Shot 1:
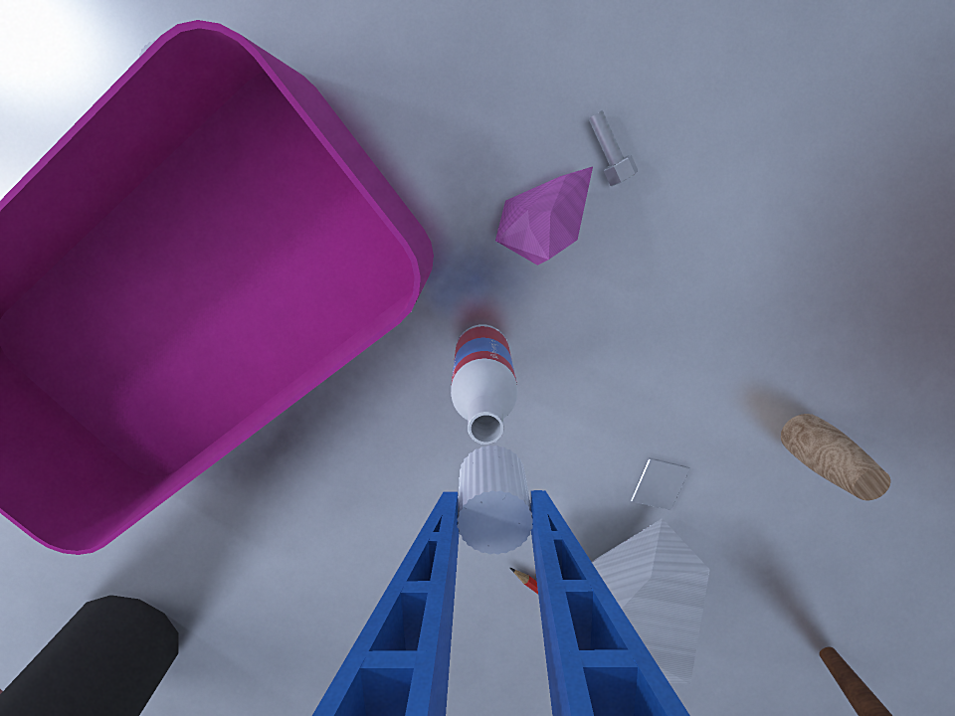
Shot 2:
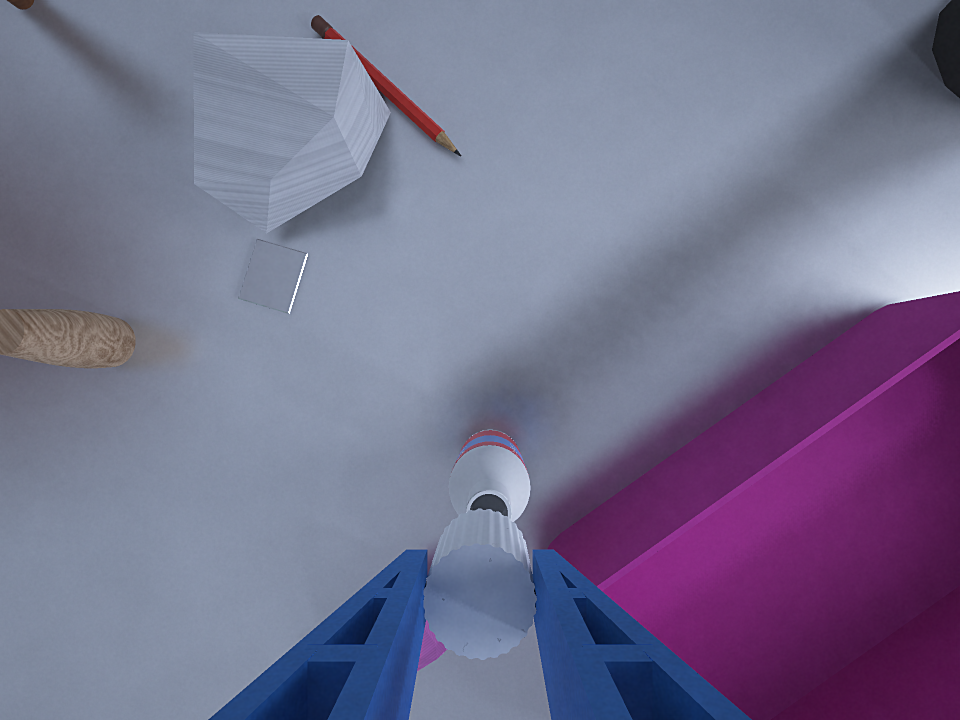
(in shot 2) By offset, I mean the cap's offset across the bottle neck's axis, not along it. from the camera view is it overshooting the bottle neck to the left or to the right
to the left
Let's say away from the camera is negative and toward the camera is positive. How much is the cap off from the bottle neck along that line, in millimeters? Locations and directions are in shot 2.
-0.7 mm
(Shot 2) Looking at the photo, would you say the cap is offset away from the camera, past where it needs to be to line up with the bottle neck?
Yes
